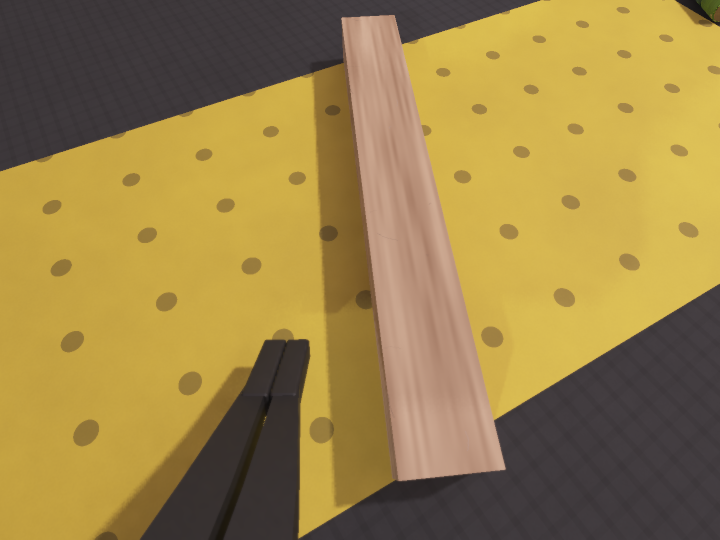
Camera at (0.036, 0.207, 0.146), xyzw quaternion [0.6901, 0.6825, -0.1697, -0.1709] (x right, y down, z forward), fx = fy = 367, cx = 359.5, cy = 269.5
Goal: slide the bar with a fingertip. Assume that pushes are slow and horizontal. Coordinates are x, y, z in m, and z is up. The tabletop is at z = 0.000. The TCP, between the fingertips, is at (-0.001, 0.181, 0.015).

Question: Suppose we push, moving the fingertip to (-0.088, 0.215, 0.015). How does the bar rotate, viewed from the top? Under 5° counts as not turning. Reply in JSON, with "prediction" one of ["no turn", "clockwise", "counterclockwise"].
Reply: {"prediction": "no turn"}

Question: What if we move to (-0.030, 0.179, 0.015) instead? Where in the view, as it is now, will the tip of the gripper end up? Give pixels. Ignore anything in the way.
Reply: (287, 278)

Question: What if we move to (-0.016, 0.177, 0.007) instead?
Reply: (284, 318)
